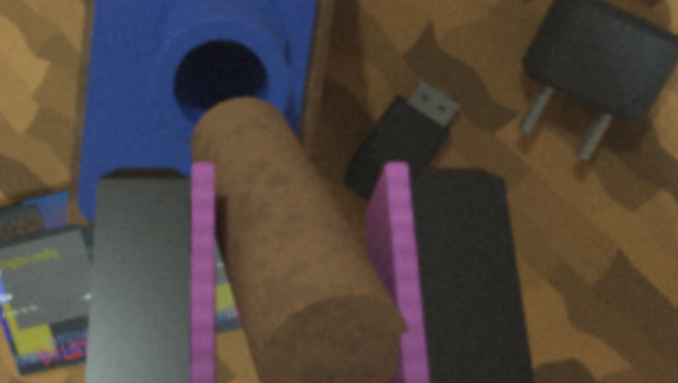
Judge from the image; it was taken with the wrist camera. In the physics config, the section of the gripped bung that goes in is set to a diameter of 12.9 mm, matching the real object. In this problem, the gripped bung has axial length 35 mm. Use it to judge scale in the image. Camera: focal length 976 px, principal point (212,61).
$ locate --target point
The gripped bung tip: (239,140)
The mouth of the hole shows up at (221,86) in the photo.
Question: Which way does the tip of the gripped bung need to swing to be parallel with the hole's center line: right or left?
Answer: Right

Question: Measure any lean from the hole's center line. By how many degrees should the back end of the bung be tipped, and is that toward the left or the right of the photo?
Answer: 12°, toward the left.

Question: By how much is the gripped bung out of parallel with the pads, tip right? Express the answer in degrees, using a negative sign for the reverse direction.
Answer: -12

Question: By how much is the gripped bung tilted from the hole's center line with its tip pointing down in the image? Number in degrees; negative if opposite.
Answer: -16

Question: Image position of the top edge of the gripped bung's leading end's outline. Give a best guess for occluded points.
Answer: (243,97)

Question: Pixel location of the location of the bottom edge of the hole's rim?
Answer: (220,132)

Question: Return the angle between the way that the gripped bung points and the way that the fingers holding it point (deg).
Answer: 35°

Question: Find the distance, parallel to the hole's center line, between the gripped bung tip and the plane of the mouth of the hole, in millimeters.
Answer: Hard to tell when looking along the axis: about 20 to 35 mm. A side view would help.

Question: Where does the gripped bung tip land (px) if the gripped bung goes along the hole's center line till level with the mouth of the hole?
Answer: (234,87)

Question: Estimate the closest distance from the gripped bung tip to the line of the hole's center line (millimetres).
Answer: 1.9 mm
